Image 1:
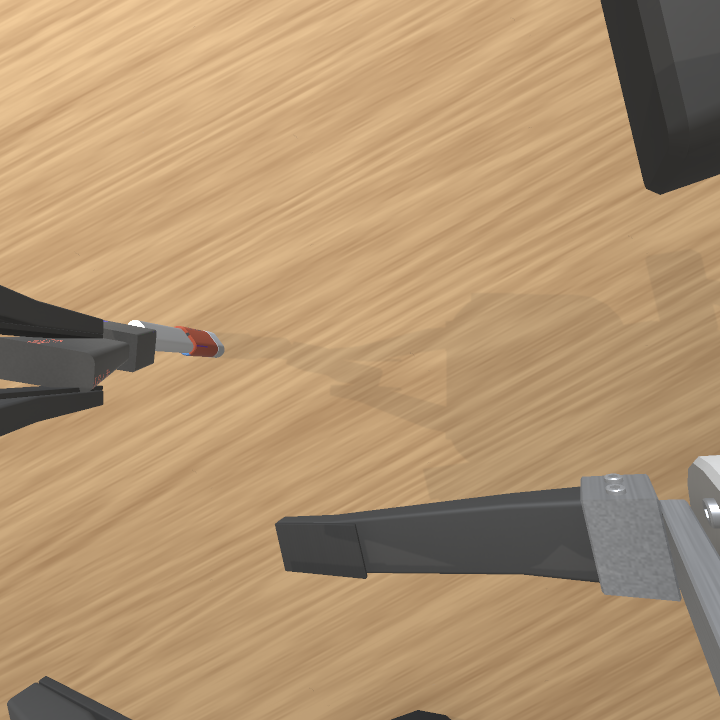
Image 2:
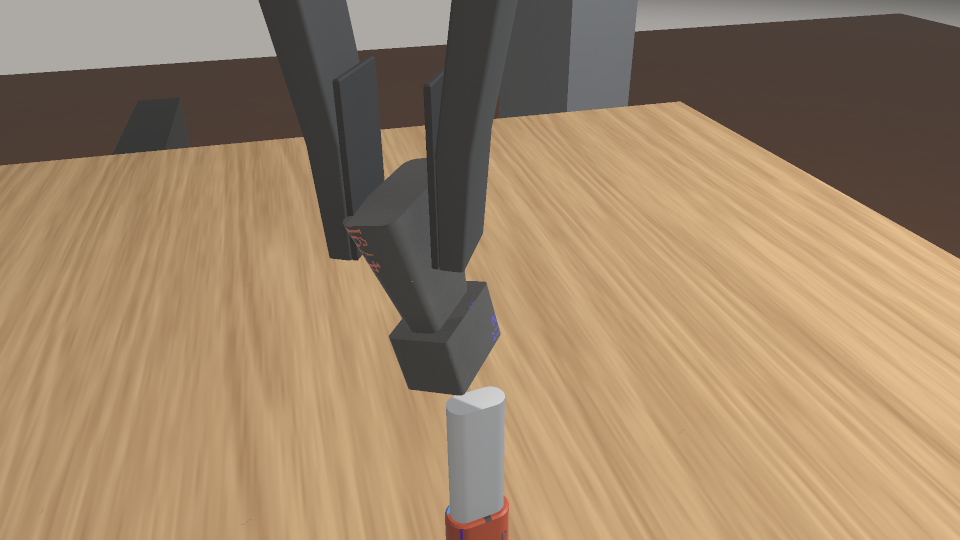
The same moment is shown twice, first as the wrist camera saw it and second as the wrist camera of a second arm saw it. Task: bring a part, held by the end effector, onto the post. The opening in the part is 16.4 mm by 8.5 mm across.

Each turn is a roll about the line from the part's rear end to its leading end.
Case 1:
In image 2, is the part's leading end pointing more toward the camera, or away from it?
away
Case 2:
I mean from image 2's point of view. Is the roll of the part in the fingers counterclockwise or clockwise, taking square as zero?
clockwise
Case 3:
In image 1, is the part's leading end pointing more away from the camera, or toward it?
away
